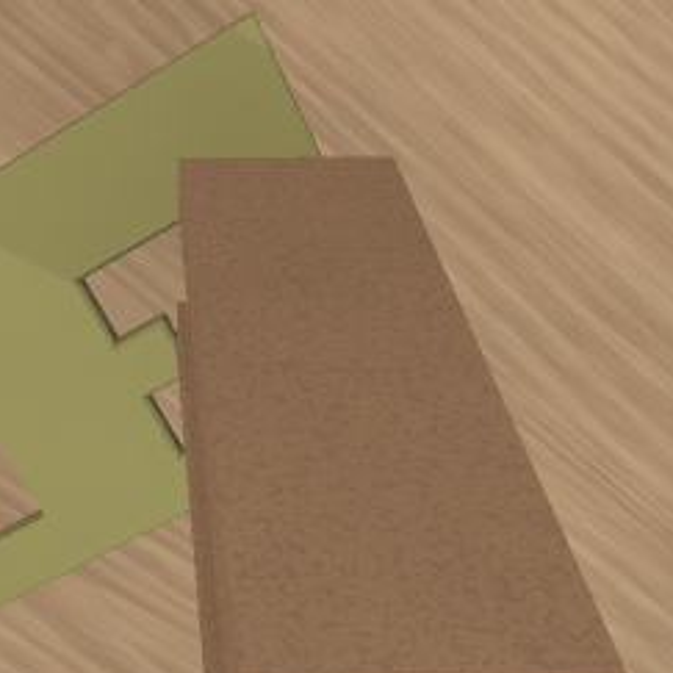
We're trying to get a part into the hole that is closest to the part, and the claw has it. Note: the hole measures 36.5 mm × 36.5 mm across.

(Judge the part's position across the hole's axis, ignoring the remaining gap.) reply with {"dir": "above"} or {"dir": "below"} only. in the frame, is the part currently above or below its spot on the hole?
{"dir": "above"}

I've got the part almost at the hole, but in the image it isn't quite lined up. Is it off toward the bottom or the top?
top

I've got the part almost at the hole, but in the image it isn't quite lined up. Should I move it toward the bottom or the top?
bottom

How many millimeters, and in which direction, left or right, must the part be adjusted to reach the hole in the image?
8.9 mm, left

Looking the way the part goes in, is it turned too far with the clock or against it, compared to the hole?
With it

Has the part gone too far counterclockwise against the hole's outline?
No

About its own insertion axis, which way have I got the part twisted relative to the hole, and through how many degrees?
Clockwise, through 30 degrees.

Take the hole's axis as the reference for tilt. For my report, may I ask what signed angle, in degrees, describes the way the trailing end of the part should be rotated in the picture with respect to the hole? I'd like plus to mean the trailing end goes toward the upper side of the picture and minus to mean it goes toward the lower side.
+11°

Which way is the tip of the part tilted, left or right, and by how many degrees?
Left, 4 degrees
